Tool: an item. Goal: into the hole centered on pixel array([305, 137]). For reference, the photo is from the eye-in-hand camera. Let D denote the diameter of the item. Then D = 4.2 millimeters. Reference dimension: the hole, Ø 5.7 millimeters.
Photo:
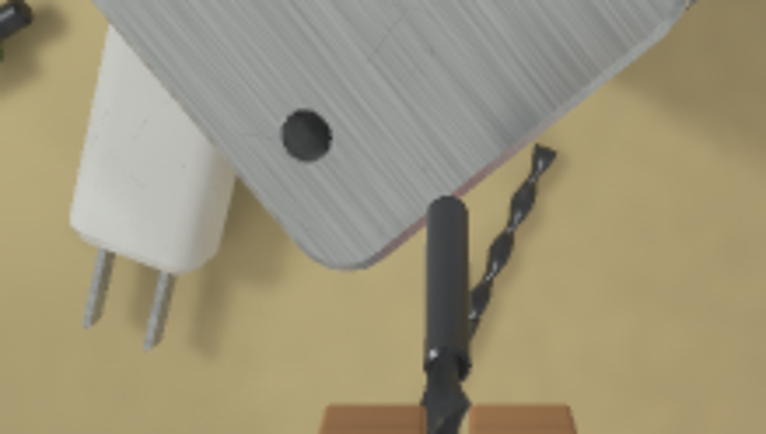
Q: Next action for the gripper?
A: Tilt the item's rear end 13 deg left and 11 deg up in the image, pivoting on its leading end. Move the item 19.5 mm left and 2.5 mm up in the image. Then slide it straight in.
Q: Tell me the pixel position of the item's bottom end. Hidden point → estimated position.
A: (447, 213)
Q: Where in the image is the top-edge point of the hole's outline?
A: (304, 110)
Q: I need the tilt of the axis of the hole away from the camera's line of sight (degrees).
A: 23 deg
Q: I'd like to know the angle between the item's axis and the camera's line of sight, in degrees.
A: 28 deg
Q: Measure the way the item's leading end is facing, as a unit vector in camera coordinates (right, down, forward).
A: [0.00, -0.61, 0.79]
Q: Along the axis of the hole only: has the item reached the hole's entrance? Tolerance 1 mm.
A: no
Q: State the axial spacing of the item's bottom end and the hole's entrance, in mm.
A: 15.6 mm
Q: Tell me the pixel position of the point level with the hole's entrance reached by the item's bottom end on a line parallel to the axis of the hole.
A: (481, 171)
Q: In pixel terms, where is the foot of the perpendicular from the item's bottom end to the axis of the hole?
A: (259, 175)
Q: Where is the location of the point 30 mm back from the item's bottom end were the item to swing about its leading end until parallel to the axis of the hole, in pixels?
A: (366, 312)
